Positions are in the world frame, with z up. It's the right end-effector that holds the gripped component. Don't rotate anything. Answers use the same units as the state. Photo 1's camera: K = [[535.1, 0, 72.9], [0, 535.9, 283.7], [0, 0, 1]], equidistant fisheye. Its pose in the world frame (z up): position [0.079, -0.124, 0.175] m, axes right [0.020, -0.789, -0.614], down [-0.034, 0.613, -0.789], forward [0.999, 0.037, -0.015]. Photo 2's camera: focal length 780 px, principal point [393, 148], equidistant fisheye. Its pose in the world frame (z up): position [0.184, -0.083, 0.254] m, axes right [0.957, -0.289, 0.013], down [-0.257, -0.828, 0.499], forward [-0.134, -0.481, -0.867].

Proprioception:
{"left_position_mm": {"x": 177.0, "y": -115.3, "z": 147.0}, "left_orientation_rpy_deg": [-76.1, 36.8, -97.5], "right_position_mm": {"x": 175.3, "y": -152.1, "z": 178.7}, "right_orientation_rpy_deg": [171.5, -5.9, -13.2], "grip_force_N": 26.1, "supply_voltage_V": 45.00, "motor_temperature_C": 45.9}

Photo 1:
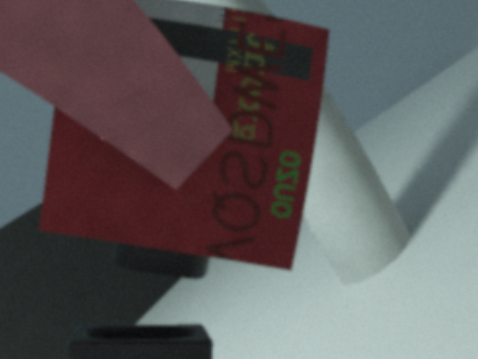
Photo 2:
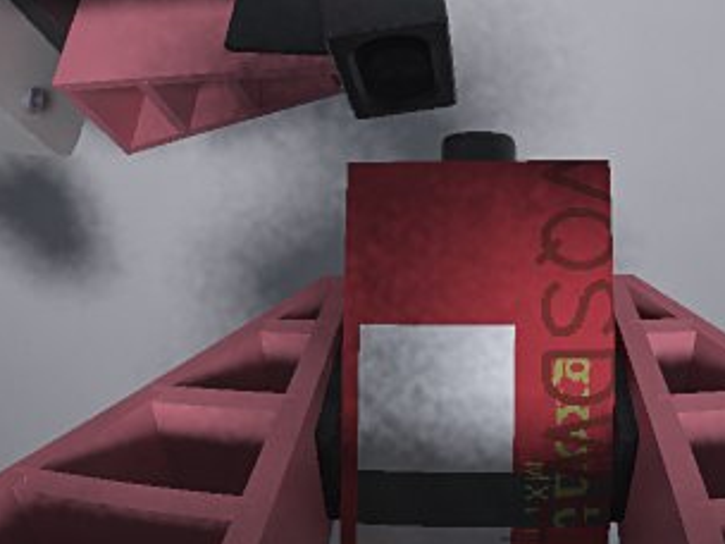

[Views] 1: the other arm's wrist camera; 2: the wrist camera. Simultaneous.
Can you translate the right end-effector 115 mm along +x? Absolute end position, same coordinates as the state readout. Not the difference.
{"x": 290.3, "y": -152.1, "z": 178.7}

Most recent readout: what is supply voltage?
45.00 V
